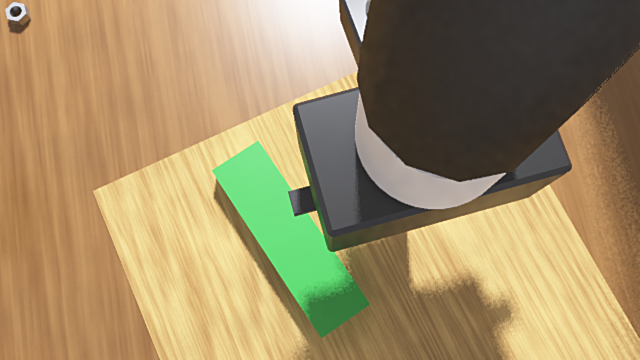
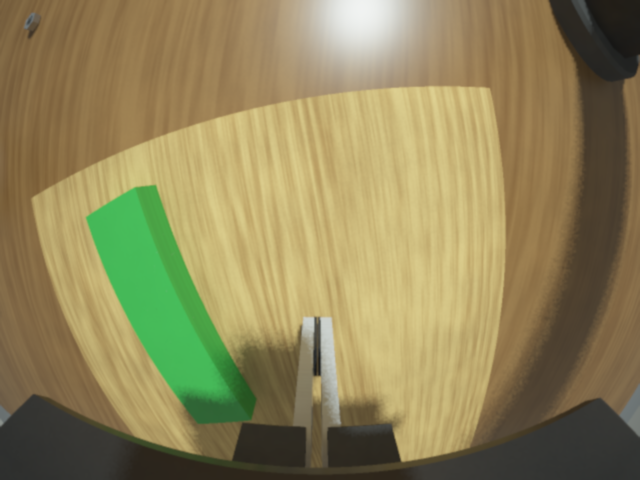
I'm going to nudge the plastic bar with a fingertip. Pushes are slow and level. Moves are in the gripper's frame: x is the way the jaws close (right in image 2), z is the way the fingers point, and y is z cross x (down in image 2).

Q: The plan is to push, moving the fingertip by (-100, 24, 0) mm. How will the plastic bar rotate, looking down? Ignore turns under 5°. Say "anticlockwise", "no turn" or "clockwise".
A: clockwise

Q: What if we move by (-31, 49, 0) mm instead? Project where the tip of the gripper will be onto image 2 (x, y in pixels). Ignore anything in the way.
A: (254, 406)

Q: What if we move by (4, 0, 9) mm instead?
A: (326, 318)

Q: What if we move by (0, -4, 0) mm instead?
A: (317, 320)
